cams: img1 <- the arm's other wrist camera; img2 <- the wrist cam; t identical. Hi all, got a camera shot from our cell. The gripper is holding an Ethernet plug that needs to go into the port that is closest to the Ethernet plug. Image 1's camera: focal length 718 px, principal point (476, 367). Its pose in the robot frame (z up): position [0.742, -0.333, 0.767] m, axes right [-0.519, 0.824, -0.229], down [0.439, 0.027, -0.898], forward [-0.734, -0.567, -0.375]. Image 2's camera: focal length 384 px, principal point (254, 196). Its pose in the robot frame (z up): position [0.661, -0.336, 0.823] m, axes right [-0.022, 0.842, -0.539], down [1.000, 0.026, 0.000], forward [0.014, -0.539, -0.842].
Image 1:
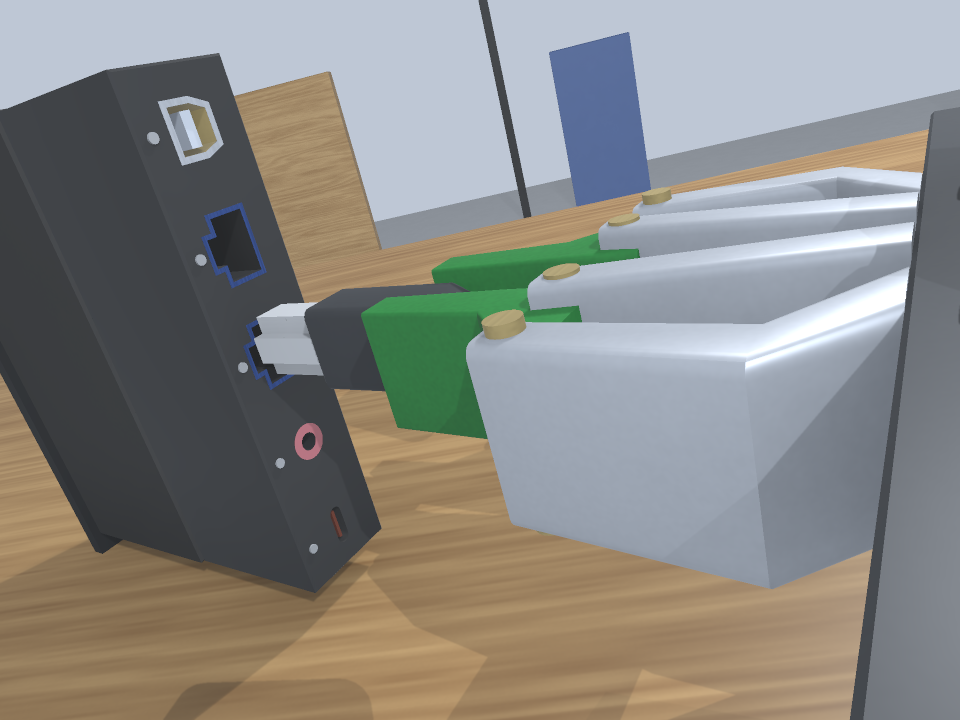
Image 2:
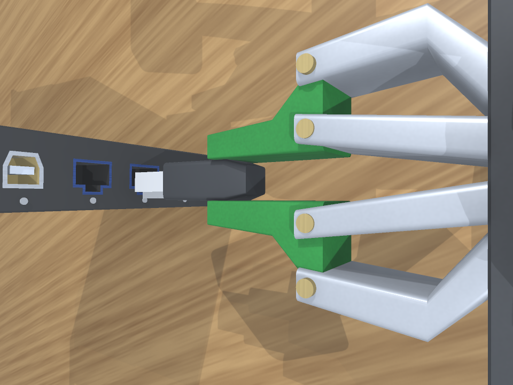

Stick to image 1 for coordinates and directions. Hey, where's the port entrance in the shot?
(274, 348)
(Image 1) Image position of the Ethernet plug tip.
(278, 338)
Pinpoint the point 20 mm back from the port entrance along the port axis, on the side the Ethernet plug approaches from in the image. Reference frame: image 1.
(347, 350)
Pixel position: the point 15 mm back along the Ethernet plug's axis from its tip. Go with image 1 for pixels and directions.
(335, 338)
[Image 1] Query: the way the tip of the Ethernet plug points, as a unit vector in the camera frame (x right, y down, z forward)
[-0.84, -0.02, 0.55]
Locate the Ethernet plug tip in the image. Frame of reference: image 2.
(147, 182)
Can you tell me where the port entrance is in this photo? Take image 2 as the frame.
(144, 176)
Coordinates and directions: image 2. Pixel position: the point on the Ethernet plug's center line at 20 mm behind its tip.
(190, 181)
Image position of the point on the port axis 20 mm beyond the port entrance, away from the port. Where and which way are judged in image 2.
(185, 176)
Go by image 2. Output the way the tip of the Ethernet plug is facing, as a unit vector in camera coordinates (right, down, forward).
[-0.84, 0.00, 0.54]
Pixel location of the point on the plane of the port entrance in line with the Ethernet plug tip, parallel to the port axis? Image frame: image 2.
(137, 182)
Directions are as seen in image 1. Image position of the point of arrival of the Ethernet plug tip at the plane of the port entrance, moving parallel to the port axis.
(261, 338)
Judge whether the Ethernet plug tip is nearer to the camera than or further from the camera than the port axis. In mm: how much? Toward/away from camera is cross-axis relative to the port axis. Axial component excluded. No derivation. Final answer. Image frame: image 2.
Nearer, 3.2 mm
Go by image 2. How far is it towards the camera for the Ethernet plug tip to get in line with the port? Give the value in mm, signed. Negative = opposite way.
-3.2
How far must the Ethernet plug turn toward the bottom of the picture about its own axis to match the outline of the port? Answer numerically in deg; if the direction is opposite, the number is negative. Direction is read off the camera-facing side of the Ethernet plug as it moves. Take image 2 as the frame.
0
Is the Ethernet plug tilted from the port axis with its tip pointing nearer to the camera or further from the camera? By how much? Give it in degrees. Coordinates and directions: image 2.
0 deg
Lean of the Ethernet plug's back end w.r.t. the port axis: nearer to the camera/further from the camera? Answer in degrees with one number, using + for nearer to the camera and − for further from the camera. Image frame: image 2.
0
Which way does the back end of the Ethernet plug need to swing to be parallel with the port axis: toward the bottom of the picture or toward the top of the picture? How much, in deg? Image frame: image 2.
Down, 1 deg
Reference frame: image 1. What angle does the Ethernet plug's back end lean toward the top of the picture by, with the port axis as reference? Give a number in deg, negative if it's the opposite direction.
0
